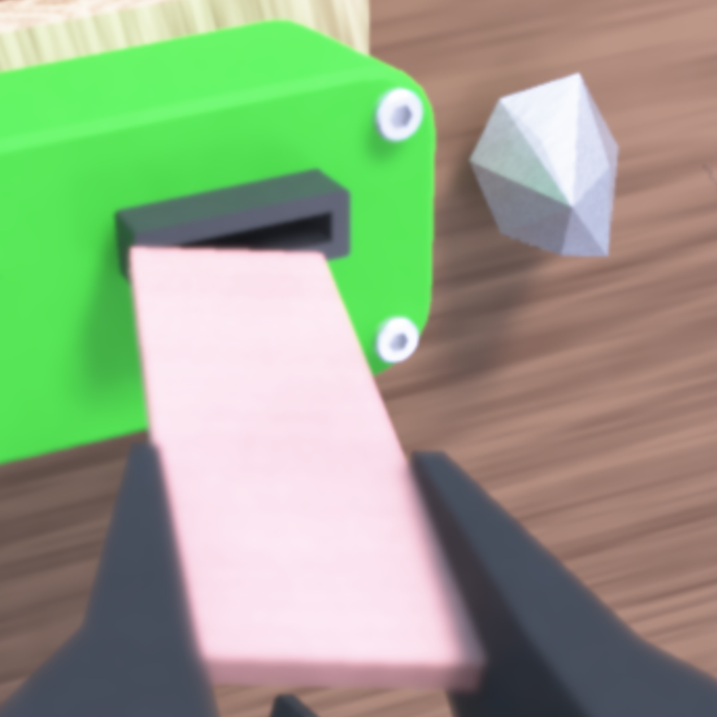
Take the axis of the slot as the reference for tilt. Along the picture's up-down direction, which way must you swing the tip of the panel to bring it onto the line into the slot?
Downward
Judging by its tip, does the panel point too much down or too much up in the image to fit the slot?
up
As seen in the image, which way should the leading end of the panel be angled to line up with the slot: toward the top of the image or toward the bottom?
bottom
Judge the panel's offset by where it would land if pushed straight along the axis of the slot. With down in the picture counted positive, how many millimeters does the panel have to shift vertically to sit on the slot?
2.1 mm
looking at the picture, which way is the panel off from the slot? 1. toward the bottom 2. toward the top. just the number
2
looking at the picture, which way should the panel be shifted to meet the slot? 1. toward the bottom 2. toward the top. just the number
1
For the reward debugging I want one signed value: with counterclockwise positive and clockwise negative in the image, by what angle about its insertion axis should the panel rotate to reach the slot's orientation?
9°
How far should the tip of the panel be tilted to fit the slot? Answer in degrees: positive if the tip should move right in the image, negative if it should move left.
-13°
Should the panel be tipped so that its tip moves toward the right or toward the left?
Its tip should move toward the left.
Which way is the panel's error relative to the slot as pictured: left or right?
Left
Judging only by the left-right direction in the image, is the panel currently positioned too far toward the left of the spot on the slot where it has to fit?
Yes
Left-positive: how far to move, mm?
-6.0 mm
